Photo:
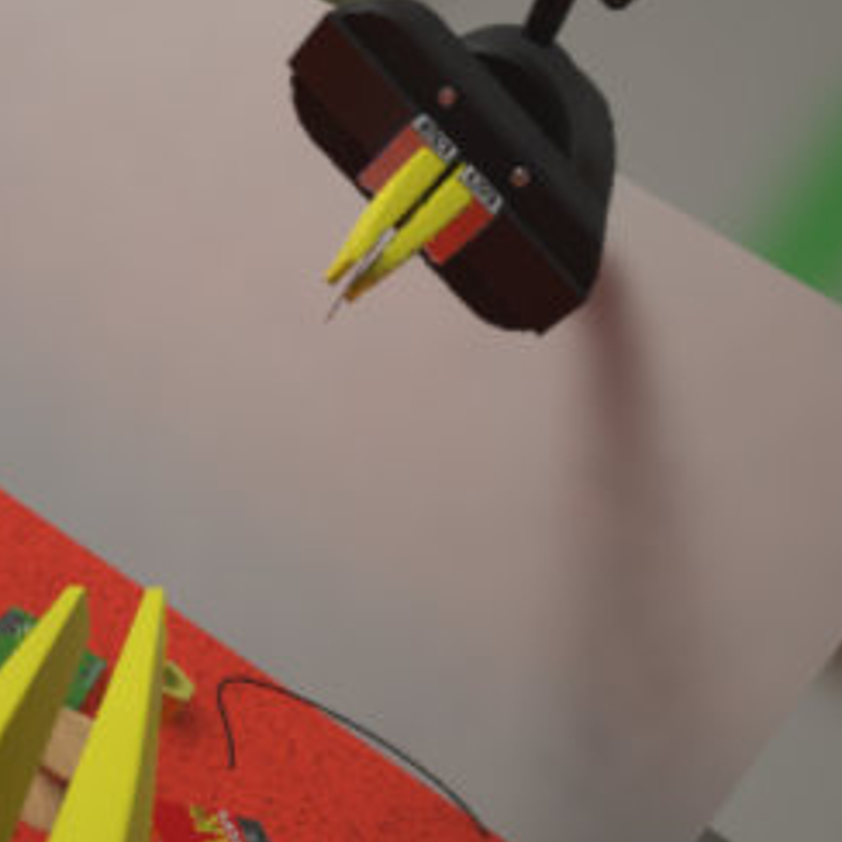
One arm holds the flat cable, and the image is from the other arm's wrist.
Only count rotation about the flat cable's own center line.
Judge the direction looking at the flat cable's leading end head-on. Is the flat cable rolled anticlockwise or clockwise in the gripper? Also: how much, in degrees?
Anticlockwise, 13°
